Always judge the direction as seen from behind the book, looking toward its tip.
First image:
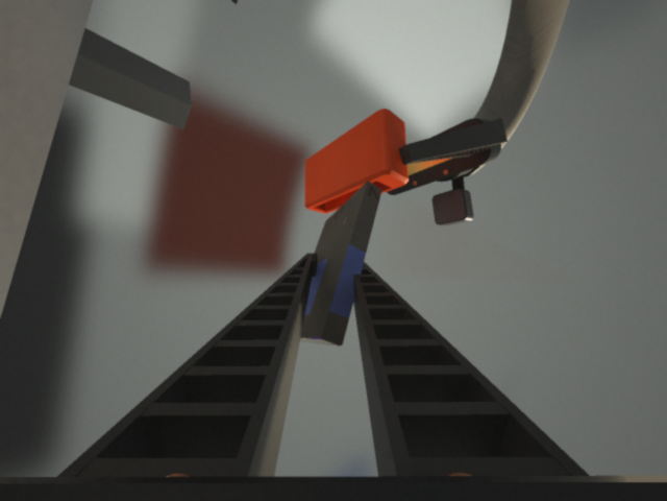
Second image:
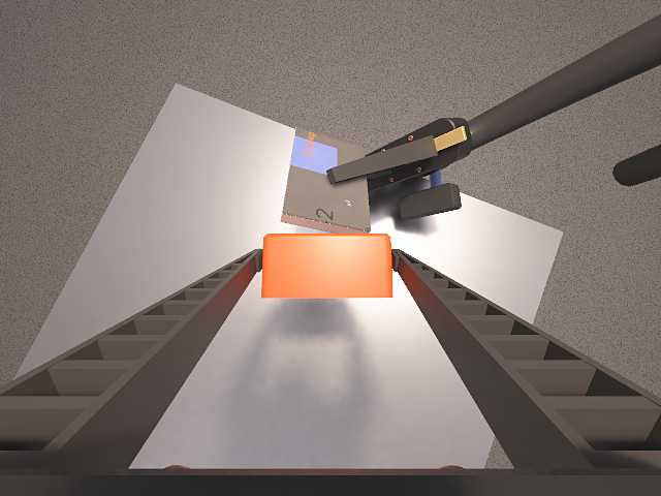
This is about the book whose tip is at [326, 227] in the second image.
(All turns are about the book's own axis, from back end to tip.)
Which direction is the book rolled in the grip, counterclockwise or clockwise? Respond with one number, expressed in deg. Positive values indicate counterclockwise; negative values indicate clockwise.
-27.3

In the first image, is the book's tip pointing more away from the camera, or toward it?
away
